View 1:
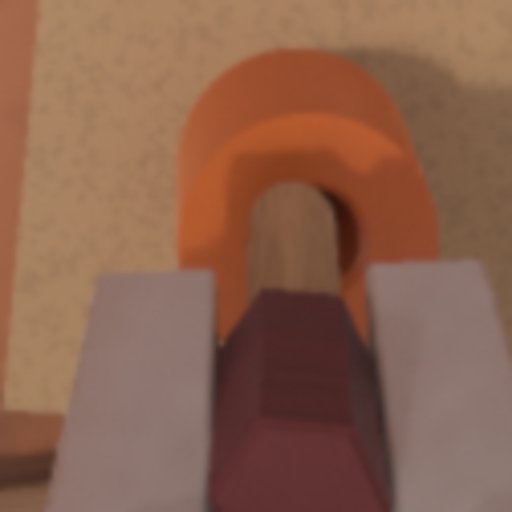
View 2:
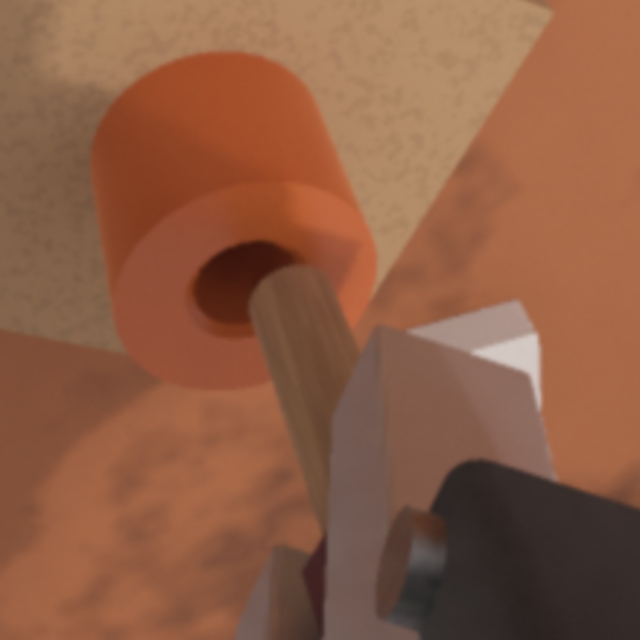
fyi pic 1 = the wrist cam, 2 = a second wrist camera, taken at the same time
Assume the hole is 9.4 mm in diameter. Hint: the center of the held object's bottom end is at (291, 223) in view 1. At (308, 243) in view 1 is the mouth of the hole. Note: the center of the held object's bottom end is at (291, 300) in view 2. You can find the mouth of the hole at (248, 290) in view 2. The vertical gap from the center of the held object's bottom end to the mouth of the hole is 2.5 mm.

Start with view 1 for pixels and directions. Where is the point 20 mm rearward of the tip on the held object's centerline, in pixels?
(294, 325)
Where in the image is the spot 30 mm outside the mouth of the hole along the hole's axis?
(339, 408)
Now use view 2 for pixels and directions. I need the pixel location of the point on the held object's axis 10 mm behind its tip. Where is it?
(322, 384)
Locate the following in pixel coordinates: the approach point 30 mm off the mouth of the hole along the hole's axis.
(336, 601)
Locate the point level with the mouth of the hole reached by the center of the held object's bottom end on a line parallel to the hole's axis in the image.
(285, 279)
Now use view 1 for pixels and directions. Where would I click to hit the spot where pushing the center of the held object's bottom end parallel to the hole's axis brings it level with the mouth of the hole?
(290, 212)
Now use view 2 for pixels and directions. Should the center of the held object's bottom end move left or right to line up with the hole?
left
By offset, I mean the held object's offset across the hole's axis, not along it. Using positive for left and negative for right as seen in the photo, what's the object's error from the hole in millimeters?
-3.3 mm
